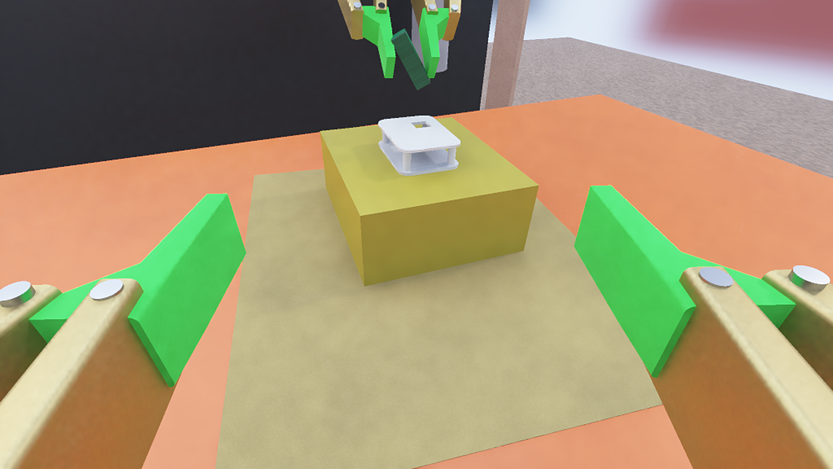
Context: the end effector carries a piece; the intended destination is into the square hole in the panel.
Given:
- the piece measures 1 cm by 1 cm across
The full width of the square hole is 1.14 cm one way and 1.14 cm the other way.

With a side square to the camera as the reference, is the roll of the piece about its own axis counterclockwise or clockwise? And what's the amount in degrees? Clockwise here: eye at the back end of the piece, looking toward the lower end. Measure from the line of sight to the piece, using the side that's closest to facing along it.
Hard to tell from this view: probably between 30° clockwise and 1° counterclockwise. I'd look again from closer, or from another side.
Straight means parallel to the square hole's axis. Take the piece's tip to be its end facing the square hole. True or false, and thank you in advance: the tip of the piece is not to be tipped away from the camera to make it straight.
True
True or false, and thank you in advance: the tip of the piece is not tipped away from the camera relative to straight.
False
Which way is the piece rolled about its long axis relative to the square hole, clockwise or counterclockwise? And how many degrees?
Unclear from this view: somewhere between 32° clockwise and 1° clockwise. I'd look again from closer, or from another side.
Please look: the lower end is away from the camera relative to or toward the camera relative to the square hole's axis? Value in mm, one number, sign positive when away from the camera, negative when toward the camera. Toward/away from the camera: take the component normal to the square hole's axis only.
0
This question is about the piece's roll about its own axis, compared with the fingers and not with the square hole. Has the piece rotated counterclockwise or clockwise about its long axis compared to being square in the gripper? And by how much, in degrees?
Unclear from this view: somewhere between 22° clockwise and 9° counterclockwise. I'd look again from closer, or from another side.
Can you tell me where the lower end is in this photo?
[423, 84]
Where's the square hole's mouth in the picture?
[421, 124]
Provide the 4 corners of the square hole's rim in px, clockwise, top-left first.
[410, 122], [425, 121], [431, 126], [416, 128]
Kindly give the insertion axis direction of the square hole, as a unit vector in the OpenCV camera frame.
[-0.02, 0.82, 0.58]
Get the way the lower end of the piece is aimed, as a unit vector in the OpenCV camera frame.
[0.48, 0.68, 0.55]
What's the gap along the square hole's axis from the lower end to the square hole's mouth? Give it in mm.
27 mm
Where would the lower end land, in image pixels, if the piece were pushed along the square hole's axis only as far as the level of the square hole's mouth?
[421, 124]
